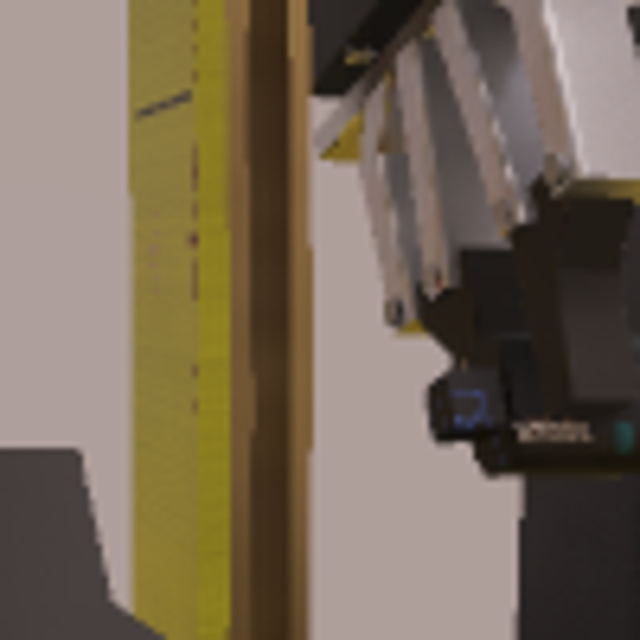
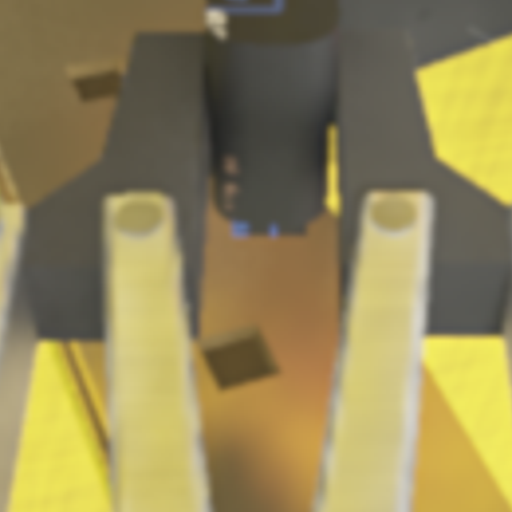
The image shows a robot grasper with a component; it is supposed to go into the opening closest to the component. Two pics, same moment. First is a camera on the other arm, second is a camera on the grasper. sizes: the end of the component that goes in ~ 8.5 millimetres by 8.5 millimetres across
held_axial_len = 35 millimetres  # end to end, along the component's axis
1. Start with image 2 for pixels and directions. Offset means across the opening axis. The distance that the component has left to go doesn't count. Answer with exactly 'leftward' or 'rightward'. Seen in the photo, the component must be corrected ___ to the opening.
leftward

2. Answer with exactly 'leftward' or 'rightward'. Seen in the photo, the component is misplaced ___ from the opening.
rightward

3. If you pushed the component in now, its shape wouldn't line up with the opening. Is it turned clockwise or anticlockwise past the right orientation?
It's turned clockwise past it.

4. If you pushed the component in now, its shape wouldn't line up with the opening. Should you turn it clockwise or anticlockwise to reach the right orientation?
Turn it anticlockwise.

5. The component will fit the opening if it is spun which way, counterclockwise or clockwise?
counterclockwise

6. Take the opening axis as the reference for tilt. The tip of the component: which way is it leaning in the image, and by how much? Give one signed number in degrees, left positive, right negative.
-5°

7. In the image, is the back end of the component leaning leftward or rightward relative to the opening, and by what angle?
Leftward, 5°

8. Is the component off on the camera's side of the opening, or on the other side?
the other side

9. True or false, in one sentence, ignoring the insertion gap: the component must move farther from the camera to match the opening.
False, it must not move farther from the camera.

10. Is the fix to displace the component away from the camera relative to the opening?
No
